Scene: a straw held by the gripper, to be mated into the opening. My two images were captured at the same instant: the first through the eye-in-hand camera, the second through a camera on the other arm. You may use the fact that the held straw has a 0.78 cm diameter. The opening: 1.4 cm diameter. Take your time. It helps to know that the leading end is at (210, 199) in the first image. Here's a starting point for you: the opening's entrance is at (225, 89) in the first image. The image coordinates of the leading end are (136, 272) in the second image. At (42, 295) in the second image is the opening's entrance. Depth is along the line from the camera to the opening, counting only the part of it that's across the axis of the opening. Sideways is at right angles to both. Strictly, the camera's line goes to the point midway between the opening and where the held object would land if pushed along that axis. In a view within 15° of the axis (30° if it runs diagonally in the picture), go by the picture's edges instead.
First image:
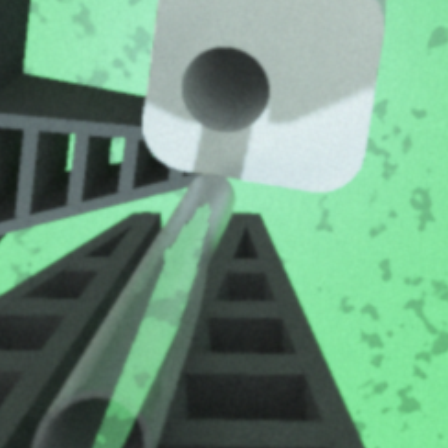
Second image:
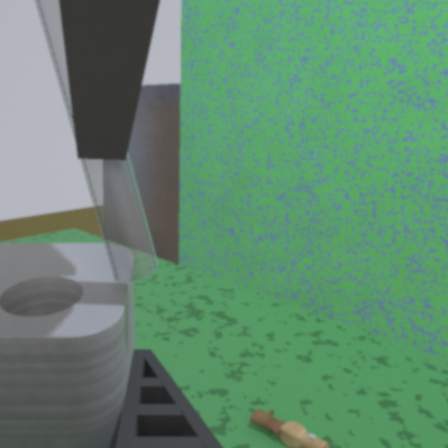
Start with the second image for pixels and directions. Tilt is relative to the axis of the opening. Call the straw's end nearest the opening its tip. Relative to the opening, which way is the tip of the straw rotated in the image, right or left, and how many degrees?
Right, 13 degrees
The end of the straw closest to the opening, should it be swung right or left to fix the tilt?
It should be swung left.
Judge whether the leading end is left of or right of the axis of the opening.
Right
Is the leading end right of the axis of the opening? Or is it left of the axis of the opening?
Right
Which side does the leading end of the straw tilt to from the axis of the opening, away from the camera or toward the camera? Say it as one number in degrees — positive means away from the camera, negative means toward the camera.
-8
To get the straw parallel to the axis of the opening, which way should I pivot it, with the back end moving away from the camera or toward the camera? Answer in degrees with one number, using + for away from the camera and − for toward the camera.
-8
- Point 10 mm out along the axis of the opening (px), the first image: (210, 113)
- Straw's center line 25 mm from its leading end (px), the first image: (187, 247)
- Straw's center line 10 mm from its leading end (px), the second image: (121, 216)
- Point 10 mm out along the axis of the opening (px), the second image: (38, 240)
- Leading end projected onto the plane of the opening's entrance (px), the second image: (137, 293)
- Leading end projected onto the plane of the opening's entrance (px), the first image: (215, 187)
